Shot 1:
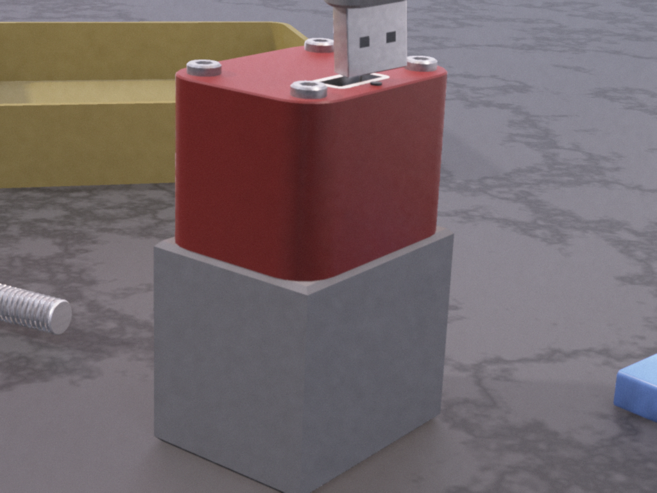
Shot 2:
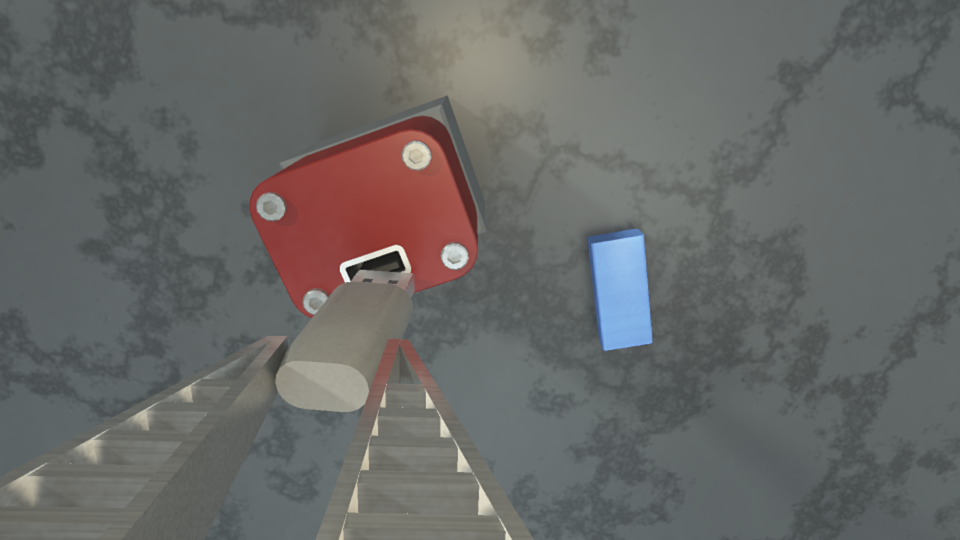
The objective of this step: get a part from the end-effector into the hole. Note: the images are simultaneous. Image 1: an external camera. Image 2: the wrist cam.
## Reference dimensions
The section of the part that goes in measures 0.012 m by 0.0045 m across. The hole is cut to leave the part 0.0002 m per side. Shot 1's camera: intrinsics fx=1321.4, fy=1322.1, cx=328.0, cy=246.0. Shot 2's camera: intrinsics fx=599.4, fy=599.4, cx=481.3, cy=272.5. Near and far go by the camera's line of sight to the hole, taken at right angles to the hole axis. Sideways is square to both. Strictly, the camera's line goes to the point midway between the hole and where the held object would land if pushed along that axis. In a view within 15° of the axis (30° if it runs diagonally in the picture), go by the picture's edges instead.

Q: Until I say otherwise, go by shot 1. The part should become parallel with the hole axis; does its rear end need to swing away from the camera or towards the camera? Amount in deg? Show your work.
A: If it were straight, the part would be seen about 79° from end-on
It's seen about 74° from end-on
Its rear end leans 79 - 74 = 5° towards the camera, so its tip points away from the camera
=> Away, 5 deg
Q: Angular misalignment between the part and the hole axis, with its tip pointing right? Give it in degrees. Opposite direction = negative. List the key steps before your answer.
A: Tip at (370, 69)
10 mm back along its center line: (370, 11)
If it were straight, that would be at (374, 10)
The difference has a component of 3.9 px left
At about 6.02 px/mm, that's 3.9 / 6.02 = 0.6 mm
Its rear end leans asin(0.6 / 10) = 3° that way, so its tip points right
=> 3
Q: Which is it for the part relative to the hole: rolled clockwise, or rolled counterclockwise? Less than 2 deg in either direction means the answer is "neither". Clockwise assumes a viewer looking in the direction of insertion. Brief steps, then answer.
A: Across its tip, its midline runs from (340, 75) to (400, 63)
Matched to the hole, that would run from (349, 78) to (391, 61)
So it's rolled about 21° clockwise
=> Clockwise
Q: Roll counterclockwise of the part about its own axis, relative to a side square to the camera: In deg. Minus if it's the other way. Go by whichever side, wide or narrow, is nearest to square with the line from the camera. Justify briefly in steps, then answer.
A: Across its tip, its midline runs from (340, 75) to (400, 63)
Square to the camera, that would run from (335, 70) to (406, 69)
So it's rolled about 33° counterclockwise
=> 33
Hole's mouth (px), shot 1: (350, 79)
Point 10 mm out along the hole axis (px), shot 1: (353, 20)
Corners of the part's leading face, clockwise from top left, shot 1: (333, 72), (393, 61), (407, 66), (347, 78)
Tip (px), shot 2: (386, 280)
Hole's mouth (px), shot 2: (375, 269)
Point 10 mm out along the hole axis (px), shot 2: (367, 285)
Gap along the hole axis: 1.9 mm
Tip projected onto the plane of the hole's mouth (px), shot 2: (388, 277)
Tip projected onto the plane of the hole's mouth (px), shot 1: (370, 80)
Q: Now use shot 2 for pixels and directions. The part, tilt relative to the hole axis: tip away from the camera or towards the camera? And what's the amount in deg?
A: Towards, 4 deg
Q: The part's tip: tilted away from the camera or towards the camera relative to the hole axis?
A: Towards
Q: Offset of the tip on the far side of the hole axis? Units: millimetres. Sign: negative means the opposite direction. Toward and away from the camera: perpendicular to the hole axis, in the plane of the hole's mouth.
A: 0.8
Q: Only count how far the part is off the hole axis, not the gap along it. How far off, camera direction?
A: 0.8 mm too far from the camera.
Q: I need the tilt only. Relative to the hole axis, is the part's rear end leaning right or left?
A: Left
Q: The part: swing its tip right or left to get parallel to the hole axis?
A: Left
